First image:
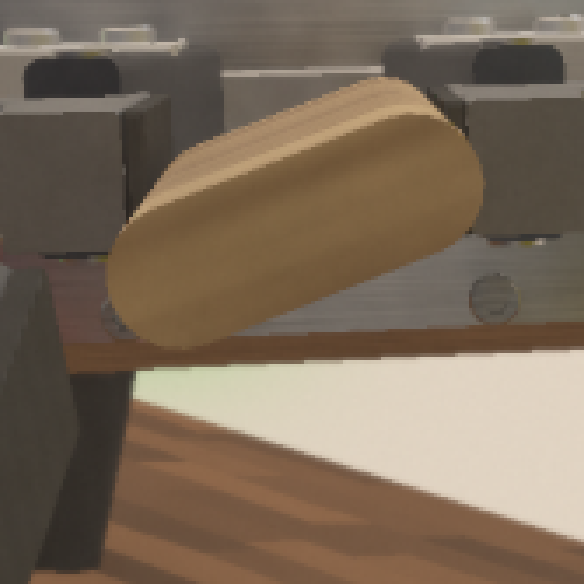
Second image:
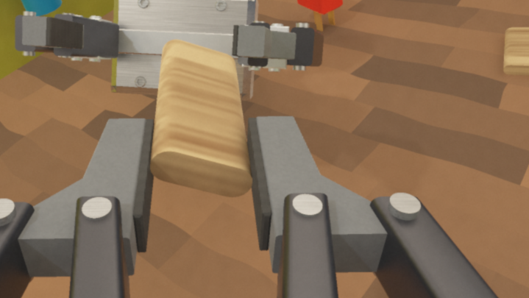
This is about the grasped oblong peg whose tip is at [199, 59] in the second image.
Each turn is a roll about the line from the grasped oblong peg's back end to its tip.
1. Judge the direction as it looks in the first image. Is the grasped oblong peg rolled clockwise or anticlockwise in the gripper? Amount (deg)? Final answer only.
anticlockwise, 20 deg
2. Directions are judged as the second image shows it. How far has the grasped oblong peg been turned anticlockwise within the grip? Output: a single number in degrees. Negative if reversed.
-20
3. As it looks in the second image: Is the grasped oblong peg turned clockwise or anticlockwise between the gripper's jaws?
clockwise
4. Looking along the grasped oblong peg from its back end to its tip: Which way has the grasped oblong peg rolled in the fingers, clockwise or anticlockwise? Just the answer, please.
clockwise
